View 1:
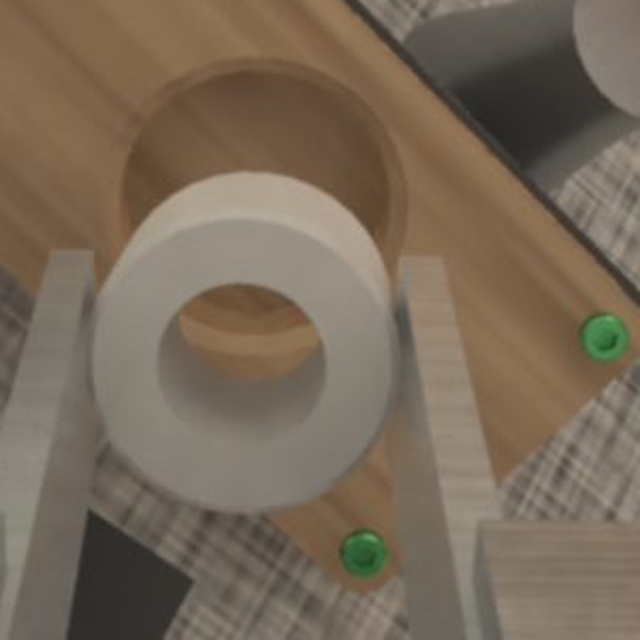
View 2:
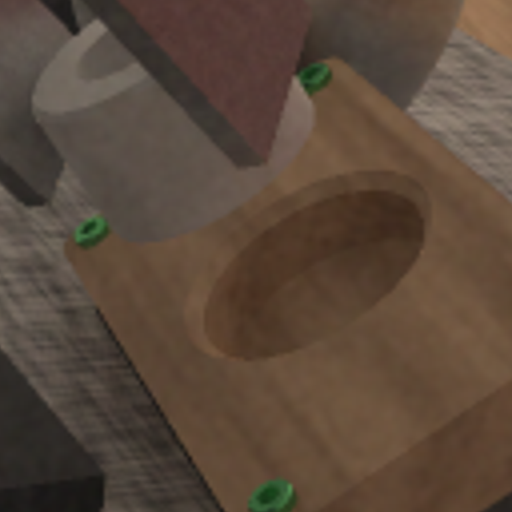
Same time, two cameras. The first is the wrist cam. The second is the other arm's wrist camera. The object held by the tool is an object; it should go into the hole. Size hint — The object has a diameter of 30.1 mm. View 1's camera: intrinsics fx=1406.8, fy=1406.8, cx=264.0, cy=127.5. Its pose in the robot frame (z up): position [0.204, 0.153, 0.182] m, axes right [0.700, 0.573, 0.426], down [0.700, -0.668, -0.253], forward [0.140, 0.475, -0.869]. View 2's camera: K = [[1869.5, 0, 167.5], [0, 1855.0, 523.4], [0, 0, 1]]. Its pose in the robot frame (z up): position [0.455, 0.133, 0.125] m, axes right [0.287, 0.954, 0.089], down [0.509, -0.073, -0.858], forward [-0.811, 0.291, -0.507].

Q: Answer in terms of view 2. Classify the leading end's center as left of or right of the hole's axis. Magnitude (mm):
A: Left, 3.8 mm
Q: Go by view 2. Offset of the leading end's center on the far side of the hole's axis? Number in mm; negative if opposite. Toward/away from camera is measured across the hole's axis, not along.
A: -4.0
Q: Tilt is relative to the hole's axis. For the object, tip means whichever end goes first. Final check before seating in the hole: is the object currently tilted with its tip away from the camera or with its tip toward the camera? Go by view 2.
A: It is tilted with its tip 4° toward the camera.
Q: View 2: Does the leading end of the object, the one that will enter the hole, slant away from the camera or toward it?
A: toward
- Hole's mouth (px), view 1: [254, 209]
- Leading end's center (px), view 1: [251, 308]
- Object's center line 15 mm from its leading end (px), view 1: [244, 350]
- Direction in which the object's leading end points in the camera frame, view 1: [0.04, -0.14, 0.99]
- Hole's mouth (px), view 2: [304, 262]
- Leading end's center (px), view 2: [210, 166]
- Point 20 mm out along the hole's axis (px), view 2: [236, 151]
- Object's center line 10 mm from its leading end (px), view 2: [171, 104]
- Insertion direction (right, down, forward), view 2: [0.49, 0.65, 0.58]
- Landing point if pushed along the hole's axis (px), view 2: [289, 290]
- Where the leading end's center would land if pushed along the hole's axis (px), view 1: [252, 252]
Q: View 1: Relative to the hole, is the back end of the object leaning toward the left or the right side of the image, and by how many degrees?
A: Toward the left side, 3 degrees
